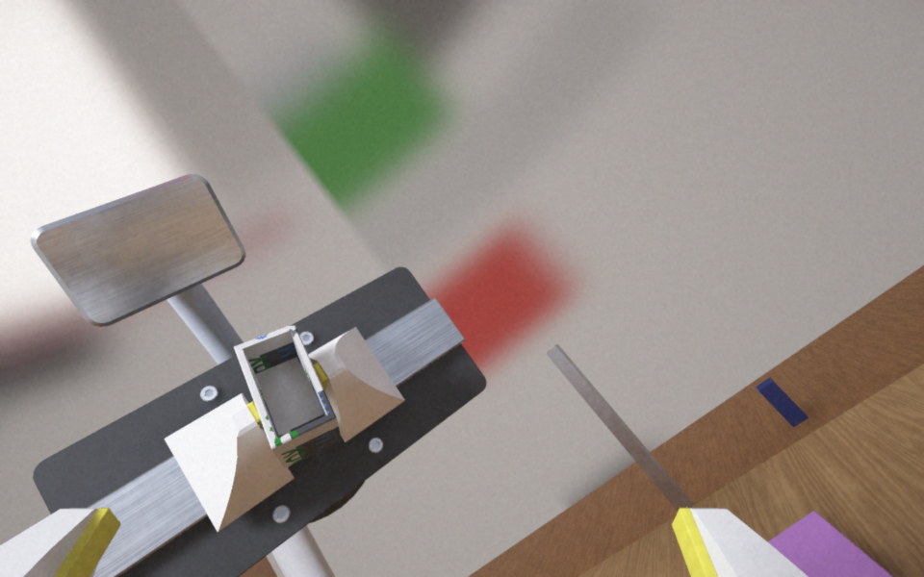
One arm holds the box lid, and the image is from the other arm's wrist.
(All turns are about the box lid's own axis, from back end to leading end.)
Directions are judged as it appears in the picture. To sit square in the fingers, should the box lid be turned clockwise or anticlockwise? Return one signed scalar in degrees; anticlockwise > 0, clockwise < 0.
9.1
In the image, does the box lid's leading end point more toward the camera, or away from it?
toward
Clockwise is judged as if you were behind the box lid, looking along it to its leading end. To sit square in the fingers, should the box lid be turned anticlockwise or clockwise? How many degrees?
9.1° clockwise
